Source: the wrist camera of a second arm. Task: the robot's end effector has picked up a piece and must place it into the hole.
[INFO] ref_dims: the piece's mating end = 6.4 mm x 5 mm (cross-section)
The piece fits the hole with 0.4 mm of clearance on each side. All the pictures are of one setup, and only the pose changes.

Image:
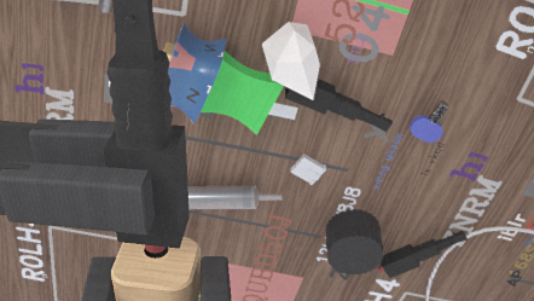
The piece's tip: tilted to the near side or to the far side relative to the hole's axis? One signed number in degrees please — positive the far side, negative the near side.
0
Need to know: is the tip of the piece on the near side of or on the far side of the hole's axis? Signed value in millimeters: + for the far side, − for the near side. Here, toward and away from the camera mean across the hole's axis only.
0.0

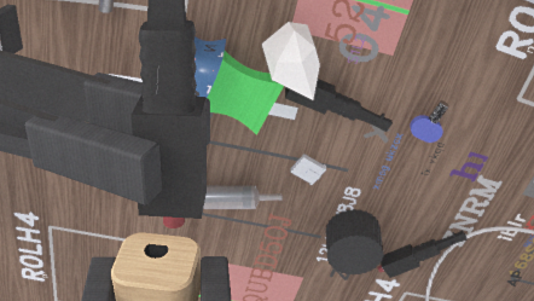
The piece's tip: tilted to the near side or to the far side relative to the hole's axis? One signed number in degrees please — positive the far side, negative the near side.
-6
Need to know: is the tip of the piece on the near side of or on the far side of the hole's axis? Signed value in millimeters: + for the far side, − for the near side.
5.2

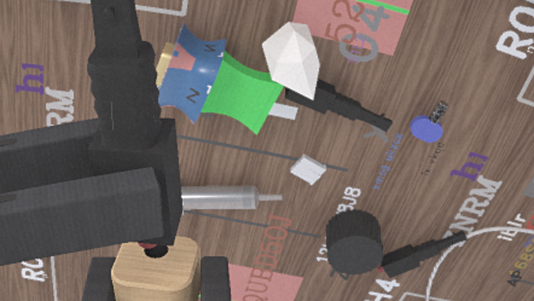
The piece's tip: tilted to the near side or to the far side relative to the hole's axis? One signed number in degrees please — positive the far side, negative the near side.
5
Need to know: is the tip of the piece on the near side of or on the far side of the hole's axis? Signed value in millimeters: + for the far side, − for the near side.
-5.1

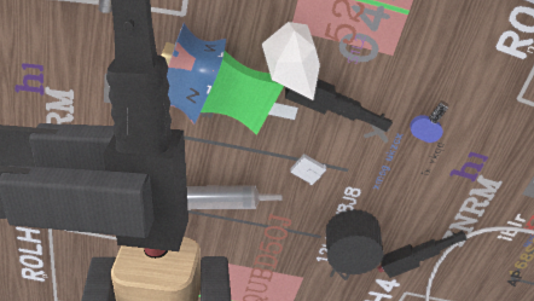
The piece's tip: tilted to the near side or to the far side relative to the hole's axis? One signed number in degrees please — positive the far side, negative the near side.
0
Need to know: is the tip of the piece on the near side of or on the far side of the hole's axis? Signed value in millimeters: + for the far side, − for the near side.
0.1

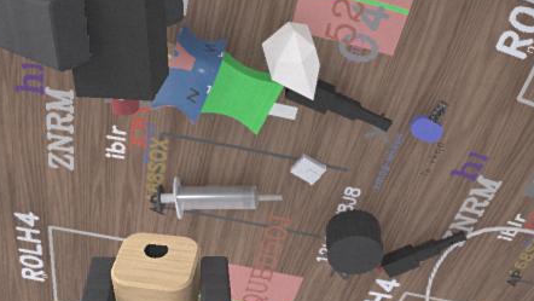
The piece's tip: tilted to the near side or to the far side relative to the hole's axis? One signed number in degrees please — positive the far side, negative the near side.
0
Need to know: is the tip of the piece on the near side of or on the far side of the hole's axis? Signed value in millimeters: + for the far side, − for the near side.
-5.3

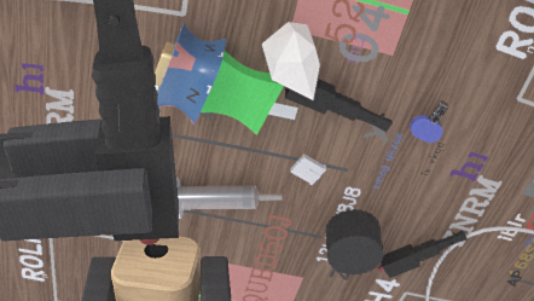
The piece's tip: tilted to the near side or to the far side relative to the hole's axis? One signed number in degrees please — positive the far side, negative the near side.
5
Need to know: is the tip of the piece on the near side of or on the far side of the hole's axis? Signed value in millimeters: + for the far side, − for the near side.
0.5

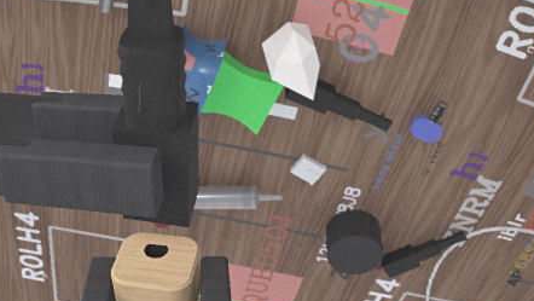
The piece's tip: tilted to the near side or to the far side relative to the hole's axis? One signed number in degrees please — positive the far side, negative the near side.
9
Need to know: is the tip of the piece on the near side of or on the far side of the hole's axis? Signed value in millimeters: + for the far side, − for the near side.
-0.8

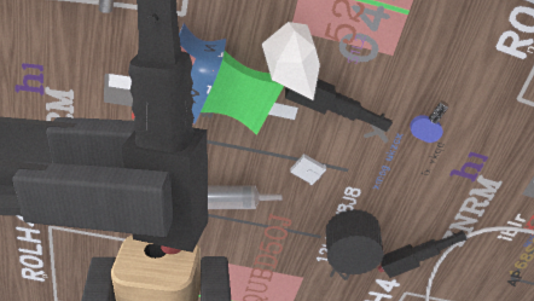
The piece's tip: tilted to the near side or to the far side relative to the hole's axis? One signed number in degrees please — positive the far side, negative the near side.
0
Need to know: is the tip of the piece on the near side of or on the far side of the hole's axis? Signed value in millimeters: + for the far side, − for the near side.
-1.2
